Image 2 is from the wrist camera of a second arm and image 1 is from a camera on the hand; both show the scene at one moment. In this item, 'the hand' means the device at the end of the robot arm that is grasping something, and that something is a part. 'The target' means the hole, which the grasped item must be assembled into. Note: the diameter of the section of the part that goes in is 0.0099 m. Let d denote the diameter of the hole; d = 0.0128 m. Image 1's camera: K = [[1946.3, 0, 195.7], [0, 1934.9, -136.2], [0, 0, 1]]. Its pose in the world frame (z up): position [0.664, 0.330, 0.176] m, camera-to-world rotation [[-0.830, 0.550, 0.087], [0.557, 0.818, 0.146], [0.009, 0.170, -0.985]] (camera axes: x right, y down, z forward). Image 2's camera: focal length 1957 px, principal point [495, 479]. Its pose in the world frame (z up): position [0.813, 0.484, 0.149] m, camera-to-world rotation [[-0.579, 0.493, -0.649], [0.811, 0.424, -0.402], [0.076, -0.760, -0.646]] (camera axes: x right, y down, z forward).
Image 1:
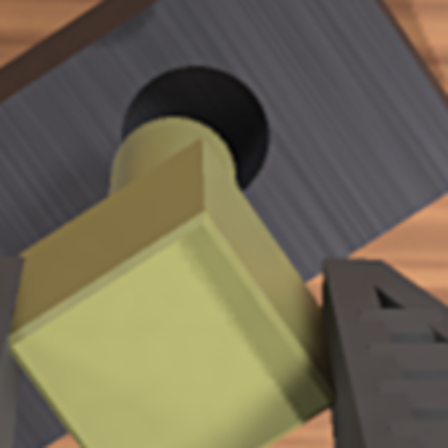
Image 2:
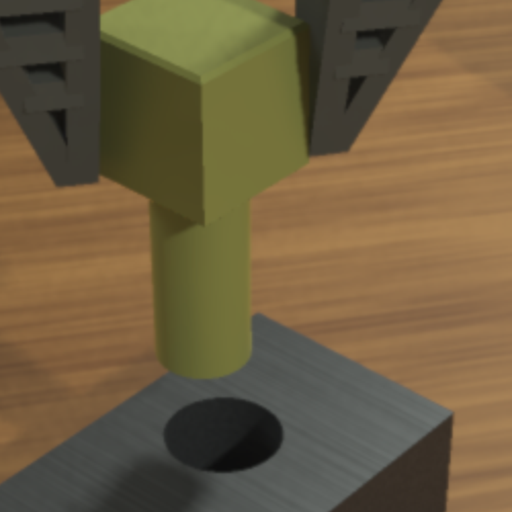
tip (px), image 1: [173, 176]
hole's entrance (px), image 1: [195, 137]
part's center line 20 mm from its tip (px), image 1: [172, 270]
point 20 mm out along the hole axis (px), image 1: [197, 218]
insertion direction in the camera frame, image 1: [-0.01, -0.17, 0.99]
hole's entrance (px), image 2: [223, 434]
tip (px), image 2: [203, 349]
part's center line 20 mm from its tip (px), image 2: [199, 183]
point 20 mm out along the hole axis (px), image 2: [221, 280]
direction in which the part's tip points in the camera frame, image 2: [-0.08, 0.76, 0.65]
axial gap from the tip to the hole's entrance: 11.4 mm
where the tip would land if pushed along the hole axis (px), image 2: [205, 435]
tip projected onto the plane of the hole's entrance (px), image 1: [173, 133]

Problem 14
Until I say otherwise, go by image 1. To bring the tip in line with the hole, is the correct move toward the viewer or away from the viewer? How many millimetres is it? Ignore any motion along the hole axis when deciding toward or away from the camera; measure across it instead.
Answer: 0.4 mm away

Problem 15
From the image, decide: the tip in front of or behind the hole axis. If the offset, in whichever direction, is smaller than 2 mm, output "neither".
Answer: neither
